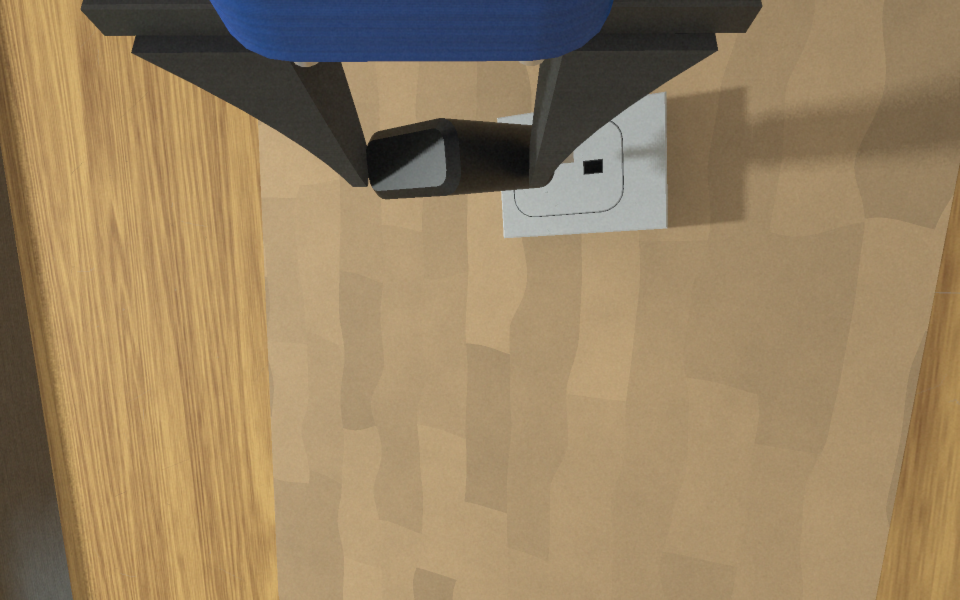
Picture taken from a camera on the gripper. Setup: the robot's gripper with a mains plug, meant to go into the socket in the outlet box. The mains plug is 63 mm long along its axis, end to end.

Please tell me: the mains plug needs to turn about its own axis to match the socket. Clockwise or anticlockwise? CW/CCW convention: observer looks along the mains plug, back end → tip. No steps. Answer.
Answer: Anticlockwise
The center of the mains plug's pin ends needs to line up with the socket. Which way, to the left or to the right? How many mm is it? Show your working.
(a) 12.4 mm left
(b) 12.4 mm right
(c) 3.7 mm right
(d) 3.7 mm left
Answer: Tip at (539, 160), socket at (565, 169)
Gap along the axis ≈ 29.9 mm
Pushed straight in, it lands at (556, 169)
Its miss has a component of 9.0 px to the left
Scale that way ≈ 2.41 px/mm
Offset = 9.0 / 2.41 = 3.7 mm
Final answer: c
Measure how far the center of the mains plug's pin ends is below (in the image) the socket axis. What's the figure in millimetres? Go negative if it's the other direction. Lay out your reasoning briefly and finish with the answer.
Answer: Tip at (539, 160), socket at (565, 169)
Gap along the axis ≈ 29.9 mm
Pushed straight in, it lands at (556, 169)
Its miss has a component of 0.8 px toward the top of the picture
Scale that way ≈ 2.49 px/mm
Offset = 0.8 / 2.49 = 0.3 mm
Final answer: -0.3
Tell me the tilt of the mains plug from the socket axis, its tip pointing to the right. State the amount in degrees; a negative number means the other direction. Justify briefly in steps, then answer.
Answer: Tip at (539, 160)
50 mm back along its center line: (438, 161)
If it were straight, that would be at (493, 136)
The difference has a component of 59.9 px to the left
At about 3.42 px/mm, that's 59.9 / 3.42 = 17.5 mm
Its back end leans asin(17.5 / 50) = 20° that way, so its tip points to the right
Final answer: +20
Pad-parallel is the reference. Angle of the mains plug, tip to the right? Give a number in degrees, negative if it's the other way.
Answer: +41
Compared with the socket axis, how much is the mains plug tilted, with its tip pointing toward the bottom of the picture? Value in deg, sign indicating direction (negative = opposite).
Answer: -6
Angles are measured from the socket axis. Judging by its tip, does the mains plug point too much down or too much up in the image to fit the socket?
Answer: up
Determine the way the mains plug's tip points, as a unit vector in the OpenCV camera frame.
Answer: [0.66, -0.22, 0.72]
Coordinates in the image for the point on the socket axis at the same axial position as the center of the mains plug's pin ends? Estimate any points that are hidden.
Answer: (549, 160)
